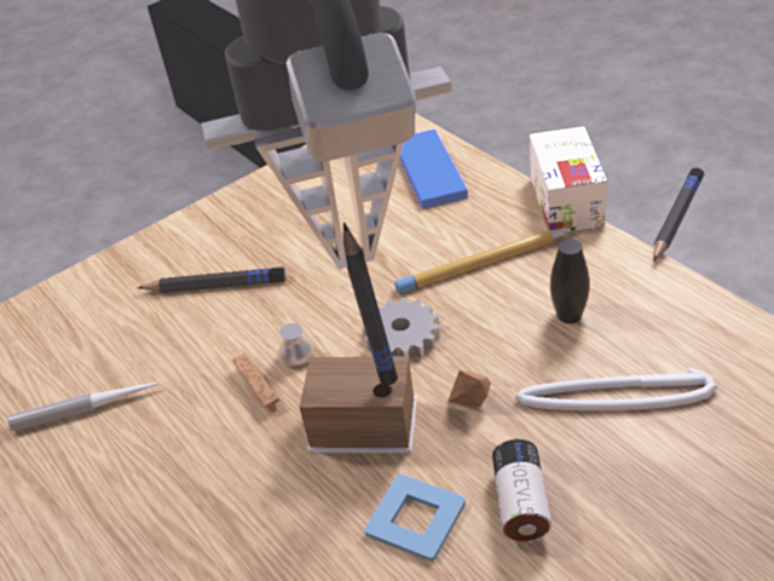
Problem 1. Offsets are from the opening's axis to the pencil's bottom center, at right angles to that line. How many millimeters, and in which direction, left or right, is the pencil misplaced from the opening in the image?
4.8 mm, right
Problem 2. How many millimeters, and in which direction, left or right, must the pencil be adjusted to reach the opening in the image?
4.8 mm, left
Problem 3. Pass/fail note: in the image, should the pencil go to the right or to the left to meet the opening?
To the left
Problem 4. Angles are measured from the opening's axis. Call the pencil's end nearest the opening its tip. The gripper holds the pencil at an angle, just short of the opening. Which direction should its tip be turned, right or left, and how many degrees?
Left, 5.1 degrees
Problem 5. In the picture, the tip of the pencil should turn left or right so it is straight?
left
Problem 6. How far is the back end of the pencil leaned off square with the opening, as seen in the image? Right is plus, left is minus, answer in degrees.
-5.1°
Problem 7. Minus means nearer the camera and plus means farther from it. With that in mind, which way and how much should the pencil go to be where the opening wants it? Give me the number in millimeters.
-1.5 mm
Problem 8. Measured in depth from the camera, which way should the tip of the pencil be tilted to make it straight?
Away from the camera
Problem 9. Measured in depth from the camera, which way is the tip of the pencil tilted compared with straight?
Toward the camera
